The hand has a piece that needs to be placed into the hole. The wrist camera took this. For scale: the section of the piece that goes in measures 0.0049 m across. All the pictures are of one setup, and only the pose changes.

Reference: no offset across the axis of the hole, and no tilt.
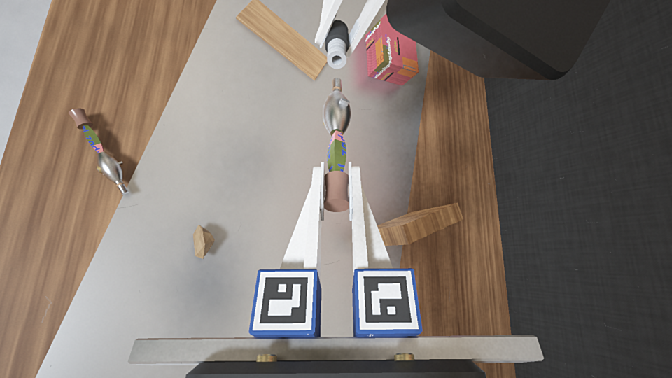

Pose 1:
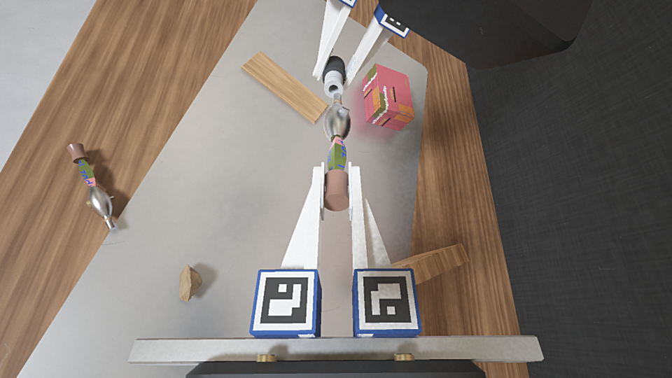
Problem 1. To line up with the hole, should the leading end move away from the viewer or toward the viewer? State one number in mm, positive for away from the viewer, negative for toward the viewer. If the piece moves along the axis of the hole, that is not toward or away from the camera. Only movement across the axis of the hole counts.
1
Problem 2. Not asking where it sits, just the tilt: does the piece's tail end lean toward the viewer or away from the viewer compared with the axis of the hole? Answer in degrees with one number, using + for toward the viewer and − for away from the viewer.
-1.6
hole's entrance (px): [333, 89]
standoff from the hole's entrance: 9 mm

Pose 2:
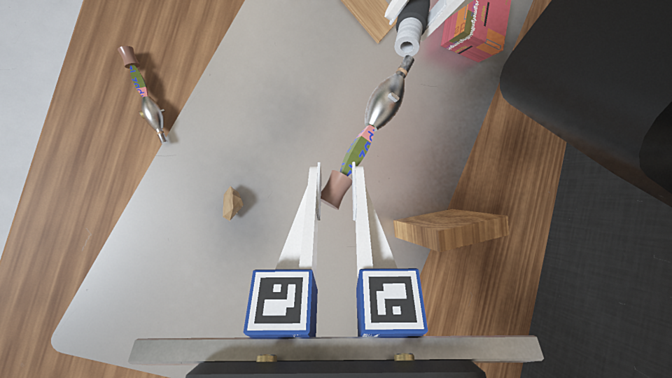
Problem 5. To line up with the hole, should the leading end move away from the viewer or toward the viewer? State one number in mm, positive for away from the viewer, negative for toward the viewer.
-3
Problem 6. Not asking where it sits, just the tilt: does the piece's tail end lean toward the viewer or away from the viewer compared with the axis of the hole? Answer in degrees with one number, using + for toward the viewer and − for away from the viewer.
-10.7
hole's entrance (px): [406, 47]
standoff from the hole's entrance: 4 mm

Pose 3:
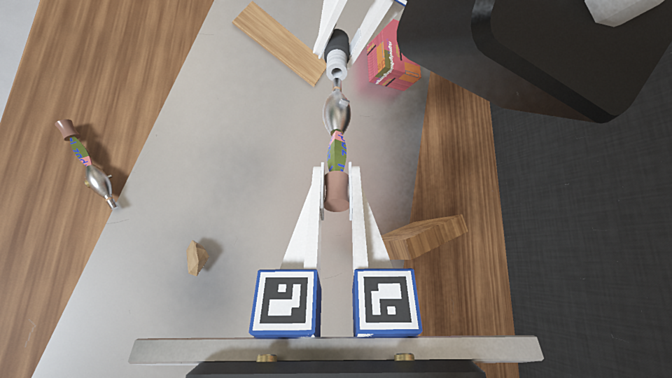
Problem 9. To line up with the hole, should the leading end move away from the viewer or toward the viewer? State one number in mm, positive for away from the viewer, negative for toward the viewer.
-3
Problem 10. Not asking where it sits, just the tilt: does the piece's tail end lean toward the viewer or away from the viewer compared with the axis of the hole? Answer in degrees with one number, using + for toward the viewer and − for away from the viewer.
0.0
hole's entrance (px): [336, 72]
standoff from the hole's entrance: 3 mm
